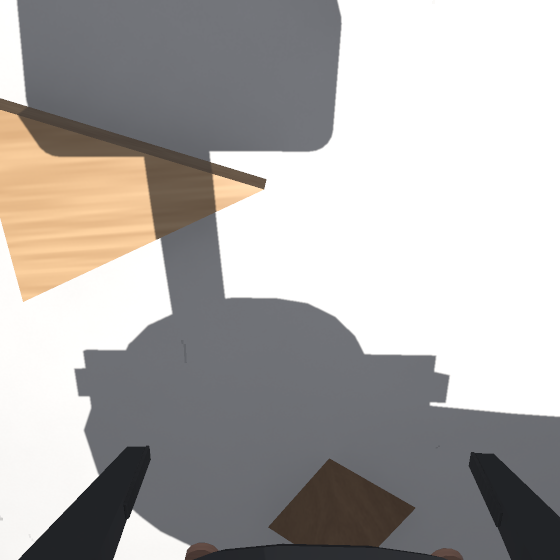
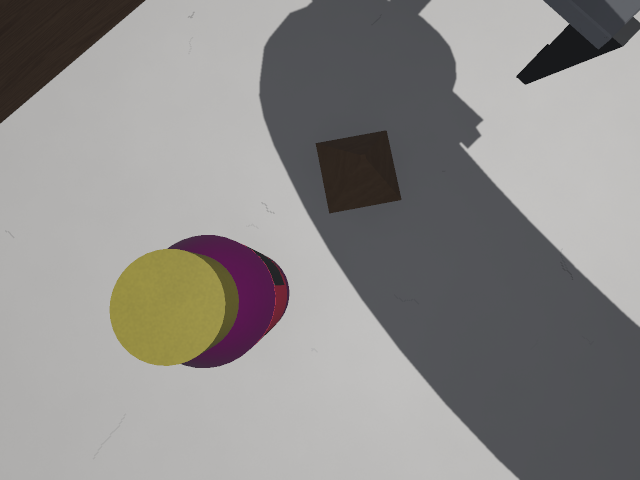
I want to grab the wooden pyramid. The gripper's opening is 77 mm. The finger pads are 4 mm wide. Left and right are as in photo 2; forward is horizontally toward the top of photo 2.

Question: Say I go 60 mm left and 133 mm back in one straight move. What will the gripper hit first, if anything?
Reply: The bottle
